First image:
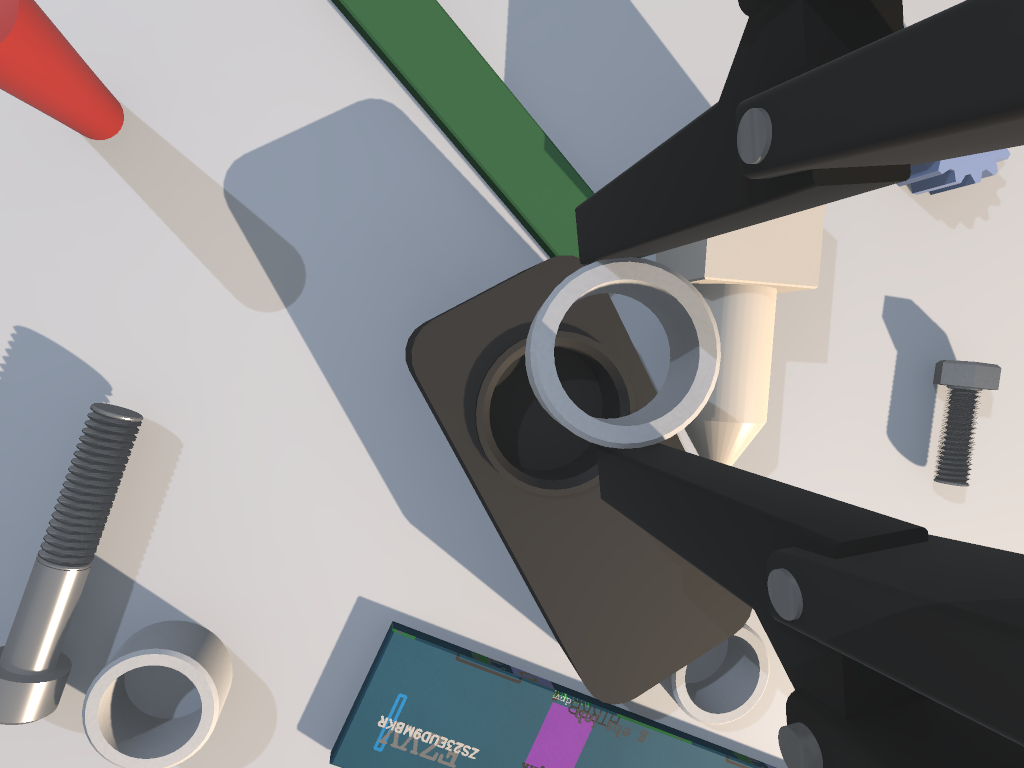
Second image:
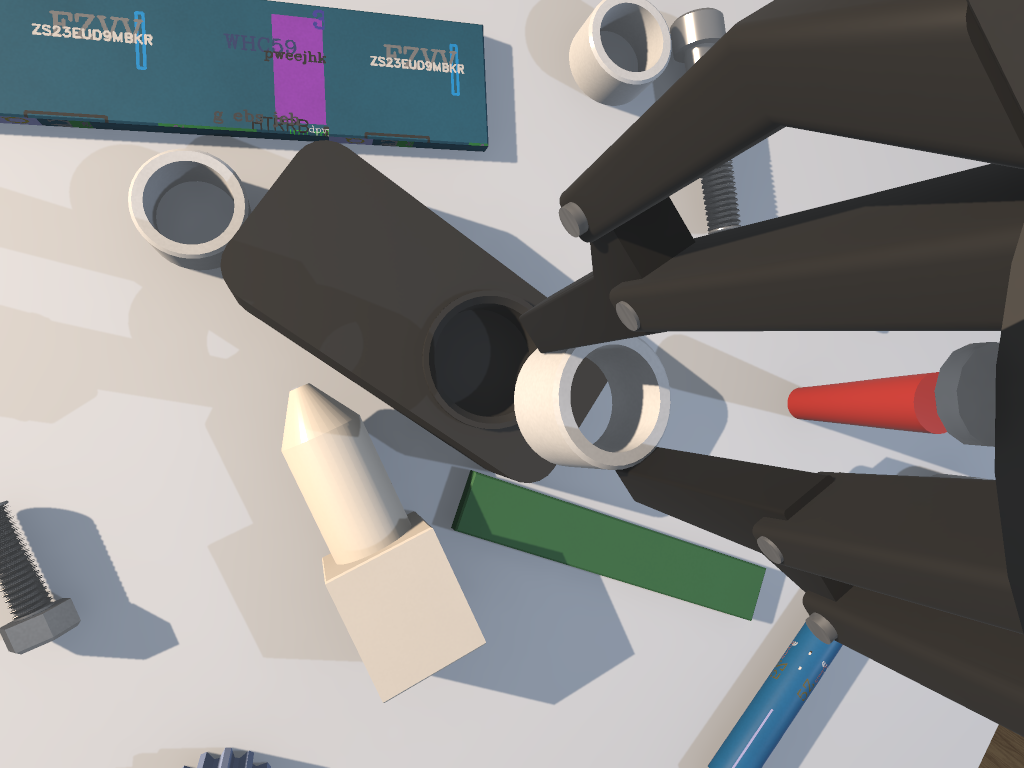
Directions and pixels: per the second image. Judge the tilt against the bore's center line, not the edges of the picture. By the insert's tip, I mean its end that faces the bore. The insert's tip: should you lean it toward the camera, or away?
away

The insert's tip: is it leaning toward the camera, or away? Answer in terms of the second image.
toward

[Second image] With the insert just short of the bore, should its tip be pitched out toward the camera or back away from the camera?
Back away from the camera

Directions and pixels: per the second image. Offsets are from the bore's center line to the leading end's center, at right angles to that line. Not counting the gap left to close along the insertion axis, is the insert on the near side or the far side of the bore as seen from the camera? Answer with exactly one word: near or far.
far

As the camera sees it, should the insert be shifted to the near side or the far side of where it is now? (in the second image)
the near side

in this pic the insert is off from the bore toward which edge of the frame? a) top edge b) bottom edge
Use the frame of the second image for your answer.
b

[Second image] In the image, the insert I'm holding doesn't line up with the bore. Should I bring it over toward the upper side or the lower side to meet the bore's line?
upper

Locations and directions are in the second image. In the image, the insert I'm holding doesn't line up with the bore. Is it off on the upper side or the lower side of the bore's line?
lower
